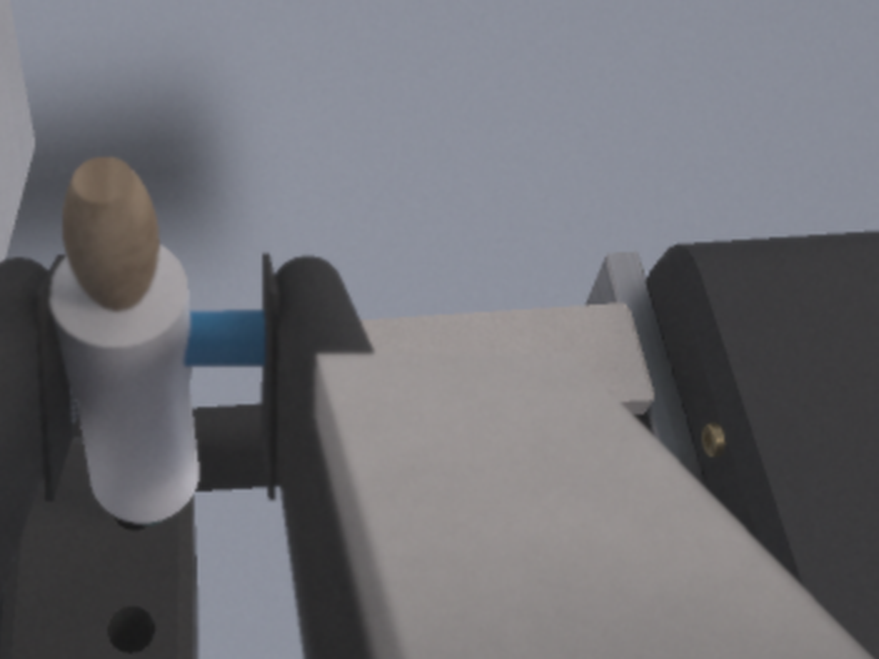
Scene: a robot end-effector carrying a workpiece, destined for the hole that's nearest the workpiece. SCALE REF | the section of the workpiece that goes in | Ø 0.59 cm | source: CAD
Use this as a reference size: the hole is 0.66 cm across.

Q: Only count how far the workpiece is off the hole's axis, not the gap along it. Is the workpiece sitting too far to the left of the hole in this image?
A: No
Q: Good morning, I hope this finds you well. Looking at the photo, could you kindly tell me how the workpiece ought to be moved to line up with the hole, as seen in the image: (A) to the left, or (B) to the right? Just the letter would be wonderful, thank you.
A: A
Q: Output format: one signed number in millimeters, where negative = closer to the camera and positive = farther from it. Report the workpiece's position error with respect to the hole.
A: -4
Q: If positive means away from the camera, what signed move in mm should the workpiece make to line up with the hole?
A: +4 mm
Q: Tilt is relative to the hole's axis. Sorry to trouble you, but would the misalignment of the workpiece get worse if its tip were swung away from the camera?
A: No
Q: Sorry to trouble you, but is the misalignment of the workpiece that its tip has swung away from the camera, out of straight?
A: No
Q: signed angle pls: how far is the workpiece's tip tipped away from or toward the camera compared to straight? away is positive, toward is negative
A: -2°
